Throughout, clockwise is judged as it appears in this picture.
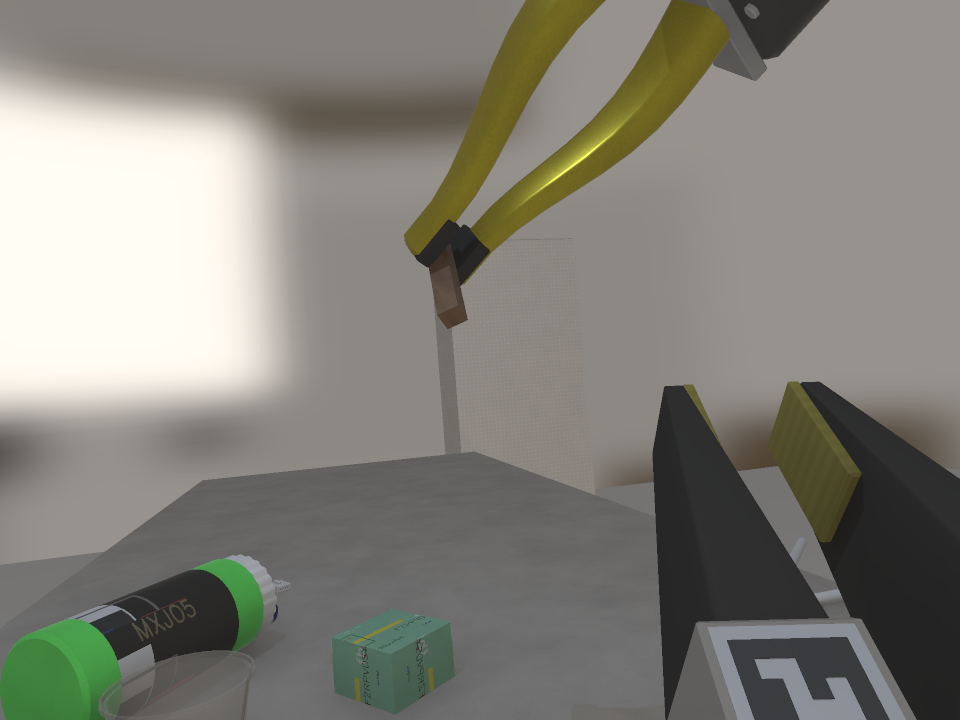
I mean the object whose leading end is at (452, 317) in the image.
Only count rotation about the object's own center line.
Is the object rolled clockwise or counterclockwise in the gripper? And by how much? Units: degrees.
Clockwise, 19 degrees
